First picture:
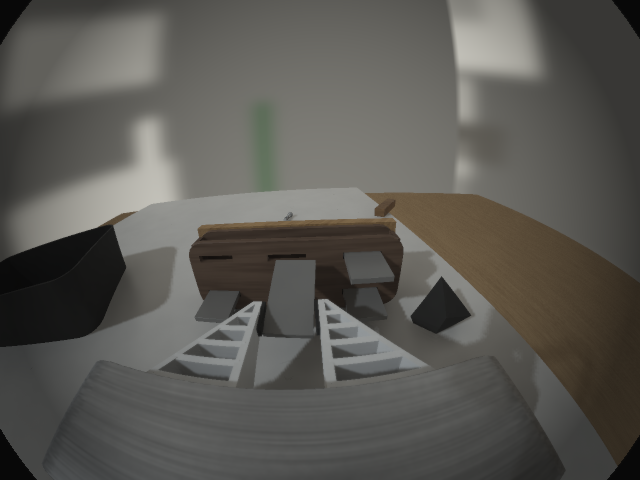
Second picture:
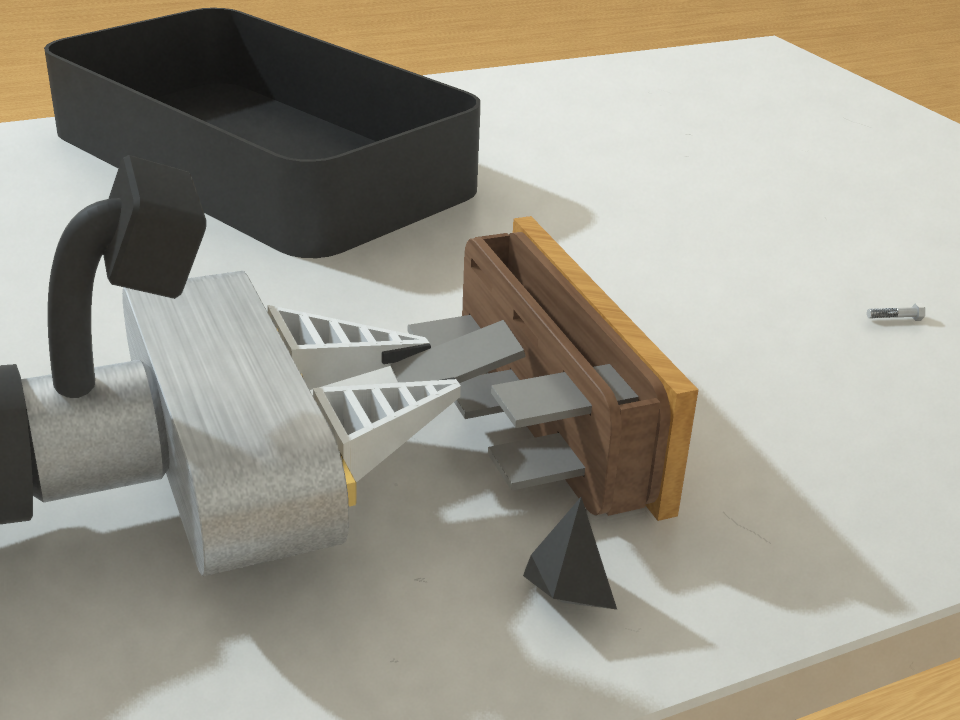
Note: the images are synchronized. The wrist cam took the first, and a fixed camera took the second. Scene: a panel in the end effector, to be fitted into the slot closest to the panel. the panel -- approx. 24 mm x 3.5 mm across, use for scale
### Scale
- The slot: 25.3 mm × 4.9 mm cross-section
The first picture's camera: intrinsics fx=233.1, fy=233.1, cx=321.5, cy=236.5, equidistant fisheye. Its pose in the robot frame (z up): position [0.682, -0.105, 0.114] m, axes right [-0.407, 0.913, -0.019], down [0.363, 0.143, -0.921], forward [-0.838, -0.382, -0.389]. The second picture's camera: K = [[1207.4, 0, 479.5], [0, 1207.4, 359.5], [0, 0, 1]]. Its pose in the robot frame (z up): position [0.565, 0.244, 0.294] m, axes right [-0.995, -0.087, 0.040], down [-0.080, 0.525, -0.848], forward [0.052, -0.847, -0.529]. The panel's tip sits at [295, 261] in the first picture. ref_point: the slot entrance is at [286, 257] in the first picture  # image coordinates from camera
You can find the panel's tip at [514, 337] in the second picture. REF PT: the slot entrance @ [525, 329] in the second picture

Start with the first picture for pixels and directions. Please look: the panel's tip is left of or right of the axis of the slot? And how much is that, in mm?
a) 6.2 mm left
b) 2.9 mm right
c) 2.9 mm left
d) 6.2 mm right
d
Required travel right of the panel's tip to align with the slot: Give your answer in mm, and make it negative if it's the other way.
-6.2
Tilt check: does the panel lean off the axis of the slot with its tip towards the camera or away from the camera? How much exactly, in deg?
16 deg towards
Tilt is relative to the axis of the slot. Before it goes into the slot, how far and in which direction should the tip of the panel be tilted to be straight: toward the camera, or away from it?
16° away from the camera
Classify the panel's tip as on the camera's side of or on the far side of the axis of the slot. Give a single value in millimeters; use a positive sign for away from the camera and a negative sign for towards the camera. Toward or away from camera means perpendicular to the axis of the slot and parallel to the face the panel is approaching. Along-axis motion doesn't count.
-2.5
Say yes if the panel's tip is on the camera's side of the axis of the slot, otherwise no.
yes
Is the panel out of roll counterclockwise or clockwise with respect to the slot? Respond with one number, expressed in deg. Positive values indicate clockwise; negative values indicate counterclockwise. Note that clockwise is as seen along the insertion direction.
0
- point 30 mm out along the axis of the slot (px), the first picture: [281, 284]
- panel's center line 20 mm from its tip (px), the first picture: [292, 287]
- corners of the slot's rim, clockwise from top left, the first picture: [266, 254], [305, 253], [306, 260], [267, 261]
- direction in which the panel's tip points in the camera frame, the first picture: [0.00, -0.63, 0.78]
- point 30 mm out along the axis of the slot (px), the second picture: [456, 340]
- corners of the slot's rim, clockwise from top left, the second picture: [513, 309], [538, 339], [537, 349], [513, 319]
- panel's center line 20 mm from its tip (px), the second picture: [468, 356]
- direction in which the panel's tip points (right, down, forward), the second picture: [0.92, -0.37, 0.13]
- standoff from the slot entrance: 7.6 mm
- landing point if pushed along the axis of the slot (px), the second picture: [532, 334]
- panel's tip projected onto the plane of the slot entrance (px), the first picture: [296, 255]
